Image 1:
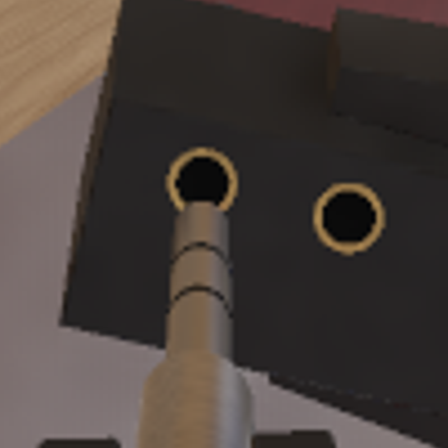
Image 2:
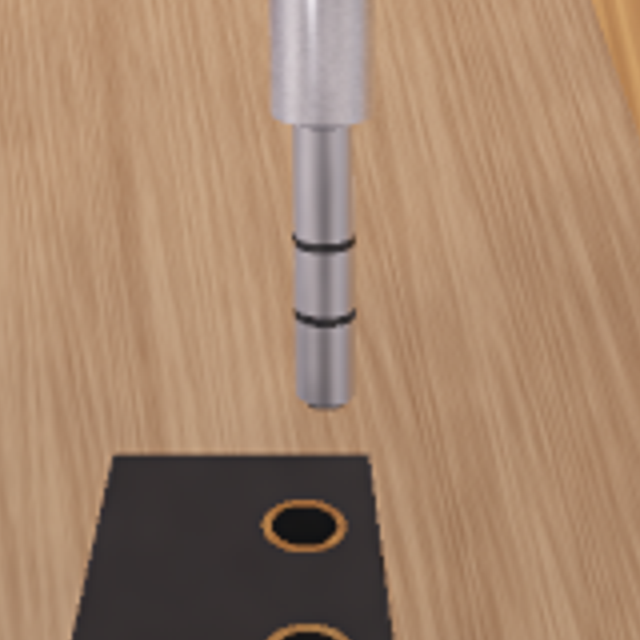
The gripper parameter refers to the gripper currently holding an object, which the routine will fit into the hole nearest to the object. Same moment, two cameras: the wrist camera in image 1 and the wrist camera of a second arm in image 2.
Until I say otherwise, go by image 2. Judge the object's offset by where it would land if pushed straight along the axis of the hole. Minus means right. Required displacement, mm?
2 mm
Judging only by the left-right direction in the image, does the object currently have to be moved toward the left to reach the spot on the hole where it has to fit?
Yes
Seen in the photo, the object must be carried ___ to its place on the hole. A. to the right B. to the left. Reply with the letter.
B
